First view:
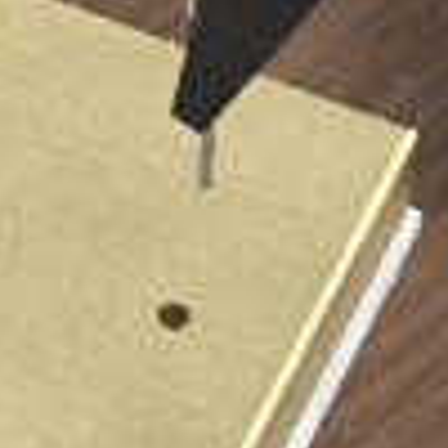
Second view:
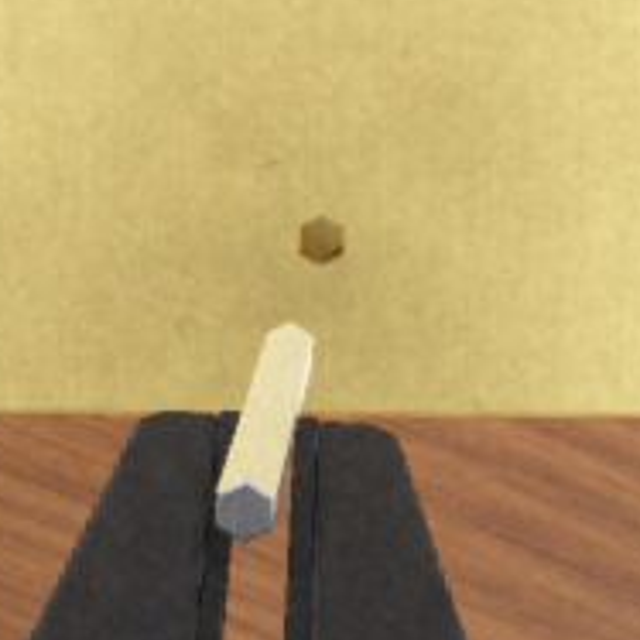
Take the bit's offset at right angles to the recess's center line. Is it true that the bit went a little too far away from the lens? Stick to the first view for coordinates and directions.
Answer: No
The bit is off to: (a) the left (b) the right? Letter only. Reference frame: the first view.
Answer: b
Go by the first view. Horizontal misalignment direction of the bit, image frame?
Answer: right
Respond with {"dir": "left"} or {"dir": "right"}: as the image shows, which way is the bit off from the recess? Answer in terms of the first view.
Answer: {"dir": "right"}
